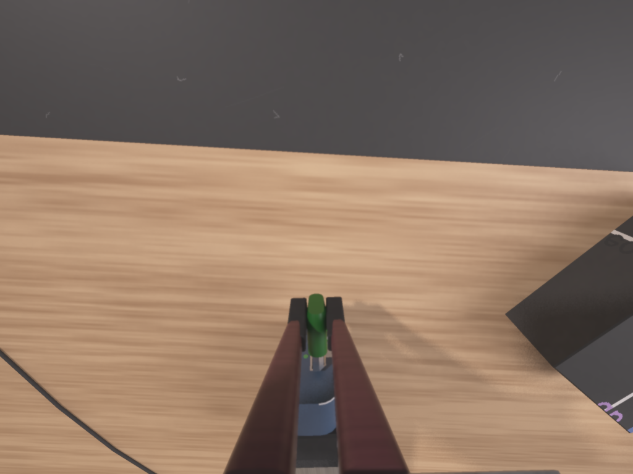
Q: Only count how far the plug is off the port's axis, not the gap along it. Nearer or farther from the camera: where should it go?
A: farther

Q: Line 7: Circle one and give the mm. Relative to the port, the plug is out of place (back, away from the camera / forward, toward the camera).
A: Forward, toward the camera, 4.0 mm
